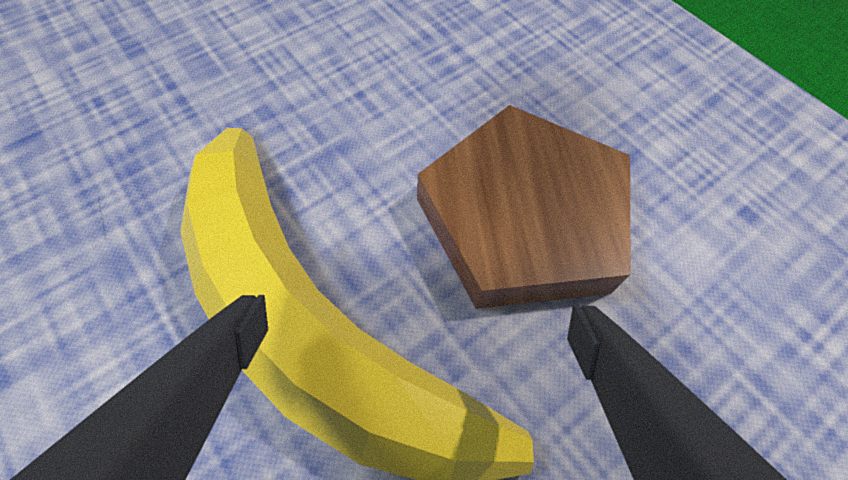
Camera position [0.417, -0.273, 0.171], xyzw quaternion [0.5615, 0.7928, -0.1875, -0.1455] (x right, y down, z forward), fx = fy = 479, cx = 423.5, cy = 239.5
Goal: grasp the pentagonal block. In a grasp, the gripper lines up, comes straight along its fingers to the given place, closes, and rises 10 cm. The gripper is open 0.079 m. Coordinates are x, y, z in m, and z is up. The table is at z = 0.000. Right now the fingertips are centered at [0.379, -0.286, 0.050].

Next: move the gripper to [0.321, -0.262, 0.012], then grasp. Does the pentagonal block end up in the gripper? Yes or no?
Yes
